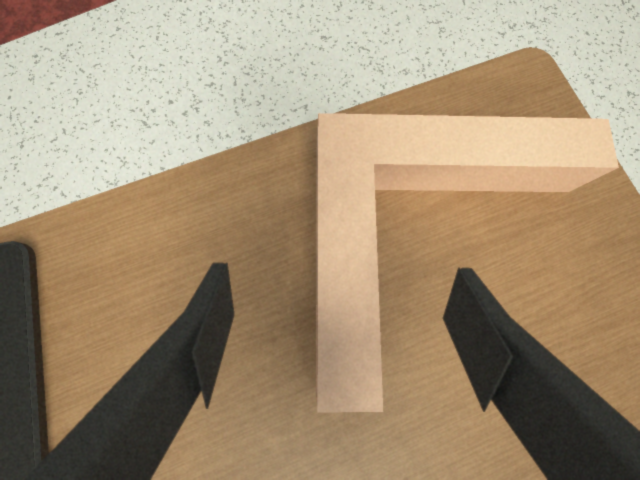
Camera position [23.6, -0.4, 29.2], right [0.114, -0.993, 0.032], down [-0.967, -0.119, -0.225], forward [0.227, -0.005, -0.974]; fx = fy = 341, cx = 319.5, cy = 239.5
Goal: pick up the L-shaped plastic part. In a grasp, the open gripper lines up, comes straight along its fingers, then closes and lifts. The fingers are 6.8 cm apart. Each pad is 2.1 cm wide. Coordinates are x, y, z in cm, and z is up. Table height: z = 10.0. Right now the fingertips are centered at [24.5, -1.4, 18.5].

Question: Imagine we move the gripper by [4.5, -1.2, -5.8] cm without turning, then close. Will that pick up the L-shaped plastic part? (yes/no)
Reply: yes
